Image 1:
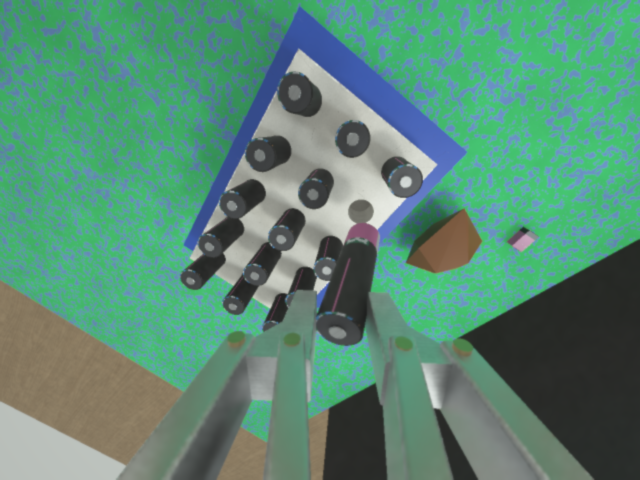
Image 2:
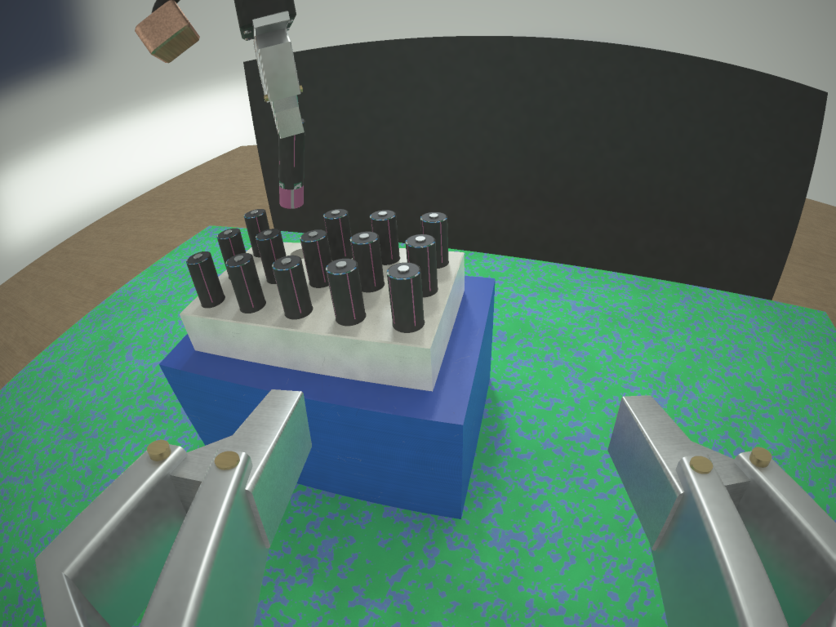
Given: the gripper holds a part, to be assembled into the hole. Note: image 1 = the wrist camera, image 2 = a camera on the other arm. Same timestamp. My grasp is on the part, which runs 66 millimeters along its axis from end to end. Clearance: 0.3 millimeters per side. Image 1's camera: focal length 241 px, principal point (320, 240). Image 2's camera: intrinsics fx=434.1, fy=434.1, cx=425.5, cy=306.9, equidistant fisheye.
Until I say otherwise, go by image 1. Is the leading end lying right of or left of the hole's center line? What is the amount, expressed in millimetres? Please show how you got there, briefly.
Leading end at (363, 236), hole at (360, 211)
Gap along the axis ≈ 42.6 mm
Pushed straight in, it lands at (361, 212)
Its miss has a component of 0.9 px right
Scale that way ≈ 1.39 px/mm
Offset = 0.9 / 1.39 = 0.6 mm
Answer: 0.6 mm right
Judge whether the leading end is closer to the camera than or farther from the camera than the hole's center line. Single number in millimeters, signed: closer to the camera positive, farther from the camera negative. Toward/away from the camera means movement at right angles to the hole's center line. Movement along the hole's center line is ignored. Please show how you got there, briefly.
Image 1: leading end at (363, 236), hole at (360, 211)
Image 2: leading end at (291, 203), hole at (301, 253)
Let g be the gap along the axis, d the offset away from image 1's camera, and s the offset to the right in image 1
s ≈ 0.6 mm
In image 1 it looks 14.1 mm out along the axis: 0.32 g + 0.95 d - 0.01 s = 14.1
In image 2 it looks 38.8 mm out along the axis: 0.9 g + 0.08 d + 0.42 s = 38.8
Solving: g = 42.8 mm, d = 0.4 mm
Answer: -0.4
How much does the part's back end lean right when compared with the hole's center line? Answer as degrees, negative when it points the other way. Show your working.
Leading end at (363, 236)
50 mm back along its center line: (346, 300)
If it were straight, that would be at (368, 288)
The difference has a component of 23.3 px left
At about 2.52 px/mm, that's 23.3 / 2.52 = 9.2 mm
Its back end leans asin(9.2 / 50) = 11° that way, so its leading end points right
Answer: -11
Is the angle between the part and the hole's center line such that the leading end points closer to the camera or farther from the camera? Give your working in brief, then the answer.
Leading end at (363, 236)
50 mm back along its center line: (346, 300)
If it were straight, that would be at (368, 288)
The difference has a component of 12.3 px farther from the camera
At about 2.04 px/mm, that's 12.3 / 2.04 = 6.0 mm
Its back end leans asin(6.0 / 50) = 7° that way, so its leading end points closer to the camera
Answer: Closer
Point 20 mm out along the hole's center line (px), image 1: (361, 221)
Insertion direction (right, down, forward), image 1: [0.13, -0.42, 0.90]
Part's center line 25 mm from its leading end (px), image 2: (291, 173)
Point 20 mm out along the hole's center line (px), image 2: (296, 230)
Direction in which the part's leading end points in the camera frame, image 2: [-0.15, 0.75, 0.64]
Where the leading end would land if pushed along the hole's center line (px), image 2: (301, 253)
